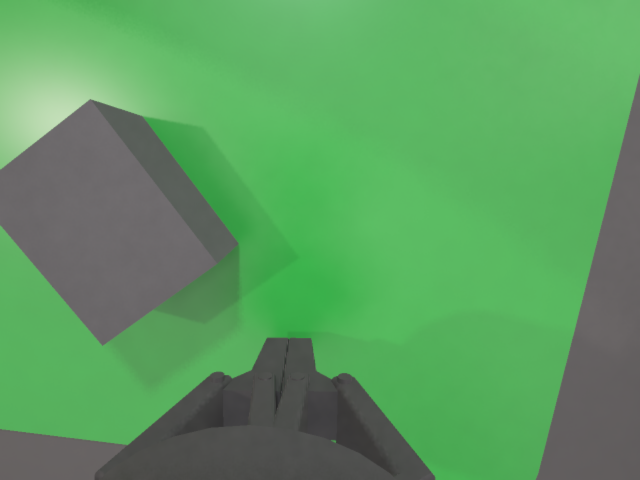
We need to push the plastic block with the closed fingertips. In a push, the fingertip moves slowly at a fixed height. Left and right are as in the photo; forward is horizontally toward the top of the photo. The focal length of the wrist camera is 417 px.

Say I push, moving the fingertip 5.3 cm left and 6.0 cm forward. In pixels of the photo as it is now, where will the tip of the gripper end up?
[150, 212]

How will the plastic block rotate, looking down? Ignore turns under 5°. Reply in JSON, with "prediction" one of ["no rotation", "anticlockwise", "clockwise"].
{"prediction": "anticlockwise"}

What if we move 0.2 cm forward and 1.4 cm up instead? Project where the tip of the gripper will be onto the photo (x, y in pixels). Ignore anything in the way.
[286, 368]

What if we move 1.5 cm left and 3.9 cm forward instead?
[250, 264]

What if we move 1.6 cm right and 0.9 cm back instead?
[328, 376]
